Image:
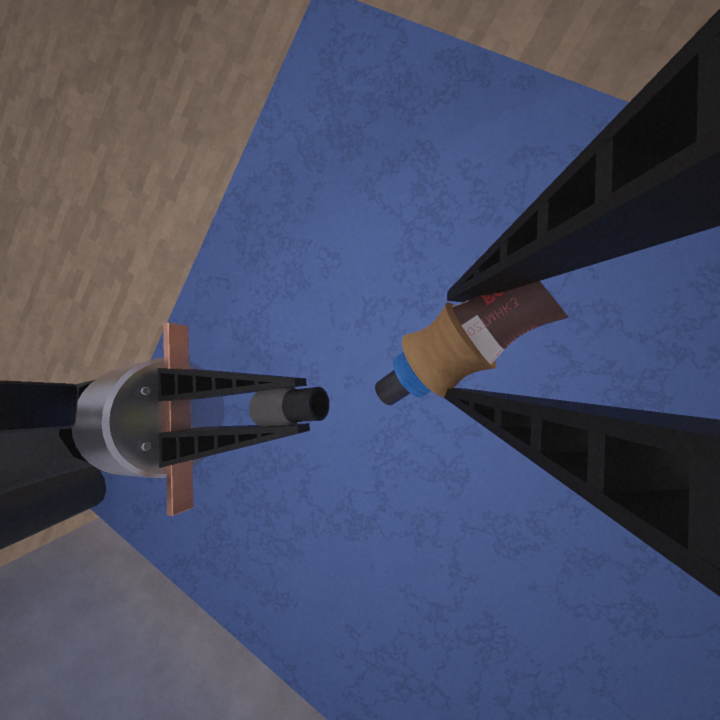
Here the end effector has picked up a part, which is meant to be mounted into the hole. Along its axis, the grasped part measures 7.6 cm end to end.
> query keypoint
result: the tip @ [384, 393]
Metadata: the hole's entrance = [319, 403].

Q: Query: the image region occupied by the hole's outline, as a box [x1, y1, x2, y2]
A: [311, 390, 327, 417]

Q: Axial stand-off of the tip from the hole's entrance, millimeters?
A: 30.9 mm

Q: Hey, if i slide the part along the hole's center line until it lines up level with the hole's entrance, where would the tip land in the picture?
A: [329, 398]

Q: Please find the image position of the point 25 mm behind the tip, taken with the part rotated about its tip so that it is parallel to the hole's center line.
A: [437, 388]

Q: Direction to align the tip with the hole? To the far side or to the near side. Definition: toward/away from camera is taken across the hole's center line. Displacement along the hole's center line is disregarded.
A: Near side

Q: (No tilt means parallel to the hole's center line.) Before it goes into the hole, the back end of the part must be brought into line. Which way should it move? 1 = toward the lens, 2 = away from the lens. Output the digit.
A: 2

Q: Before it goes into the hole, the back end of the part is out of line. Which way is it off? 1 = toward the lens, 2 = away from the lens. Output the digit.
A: 1

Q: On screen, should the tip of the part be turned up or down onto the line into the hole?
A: up

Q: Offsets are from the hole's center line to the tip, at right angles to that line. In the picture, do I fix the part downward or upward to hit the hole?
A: Fix it downward in the picture.

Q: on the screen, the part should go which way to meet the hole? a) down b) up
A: a
